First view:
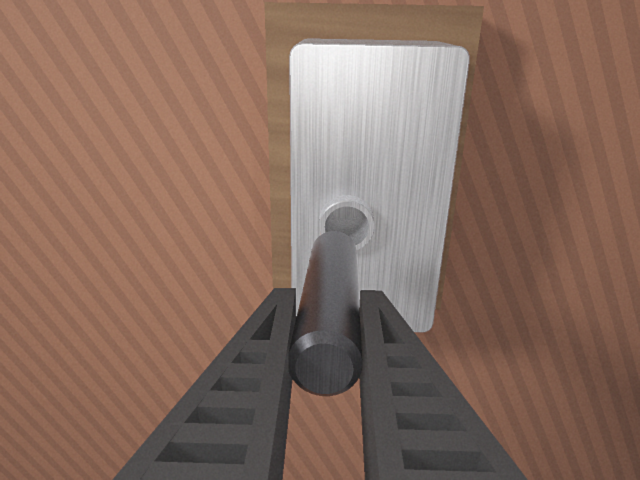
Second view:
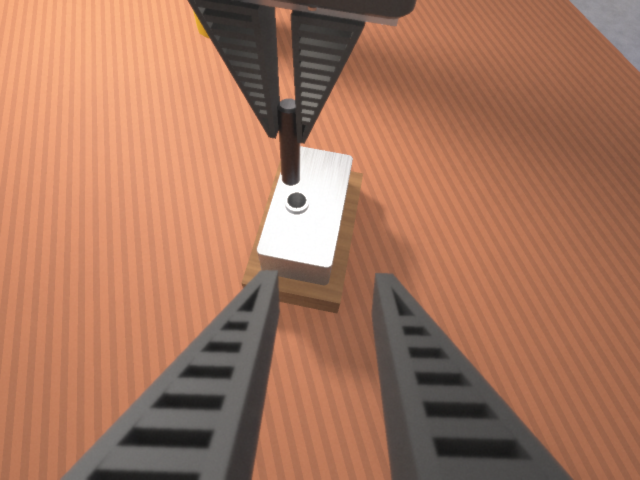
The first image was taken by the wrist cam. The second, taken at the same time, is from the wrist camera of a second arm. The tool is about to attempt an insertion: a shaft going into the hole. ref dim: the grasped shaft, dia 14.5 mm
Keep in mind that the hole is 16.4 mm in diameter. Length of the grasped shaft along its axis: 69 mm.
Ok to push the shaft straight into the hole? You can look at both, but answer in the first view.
Not yet. Swing the shaft's rear end 7° to the far side, pivoting on its tip. Move the shaft 4.6 mm right and 1.9 mm to the far side. Then guide it straight in.
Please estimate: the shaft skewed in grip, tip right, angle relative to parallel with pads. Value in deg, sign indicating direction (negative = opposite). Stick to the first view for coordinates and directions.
2
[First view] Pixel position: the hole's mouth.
(346, 227)
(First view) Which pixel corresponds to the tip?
(334, 250)
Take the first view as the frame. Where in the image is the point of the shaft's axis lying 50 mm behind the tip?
(328, 322)
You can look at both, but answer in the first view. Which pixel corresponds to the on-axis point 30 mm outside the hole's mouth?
(349, 265)
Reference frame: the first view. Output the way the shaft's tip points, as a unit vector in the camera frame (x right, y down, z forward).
[0.06, -0.30, 0.95]
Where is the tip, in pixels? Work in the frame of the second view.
(291, 180)
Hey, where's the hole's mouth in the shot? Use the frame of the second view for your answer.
(296, 200)
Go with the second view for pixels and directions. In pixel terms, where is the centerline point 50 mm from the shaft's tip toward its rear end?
(289, 127)
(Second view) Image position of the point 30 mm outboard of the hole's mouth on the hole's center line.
(296, 178)
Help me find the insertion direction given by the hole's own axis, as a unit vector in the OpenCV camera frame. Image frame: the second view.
[-0.05, 0.48, 0.88]
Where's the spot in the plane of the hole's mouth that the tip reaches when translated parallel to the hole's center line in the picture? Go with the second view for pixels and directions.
(291, 197)
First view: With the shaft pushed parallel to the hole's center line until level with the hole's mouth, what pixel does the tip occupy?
(334, 222)
